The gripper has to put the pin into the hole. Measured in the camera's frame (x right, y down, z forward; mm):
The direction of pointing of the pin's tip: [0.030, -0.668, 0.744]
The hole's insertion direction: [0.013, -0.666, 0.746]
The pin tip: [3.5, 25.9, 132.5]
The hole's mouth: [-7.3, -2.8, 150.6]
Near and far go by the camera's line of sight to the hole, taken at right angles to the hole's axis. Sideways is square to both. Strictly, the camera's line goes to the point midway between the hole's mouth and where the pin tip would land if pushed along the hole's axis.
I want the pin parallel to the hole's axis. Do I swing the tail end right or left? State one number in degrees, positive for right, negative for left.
+0.9
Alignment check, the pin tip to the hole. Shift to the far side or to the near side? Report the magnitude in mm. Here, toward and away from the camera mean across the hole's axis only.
Near side, 9.0 mm
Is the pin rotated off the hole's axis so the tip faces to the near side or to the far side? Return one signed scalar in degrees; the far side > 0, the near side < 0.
-0.2
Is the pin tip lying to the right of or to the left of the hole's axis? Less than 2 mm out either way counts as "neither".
Right
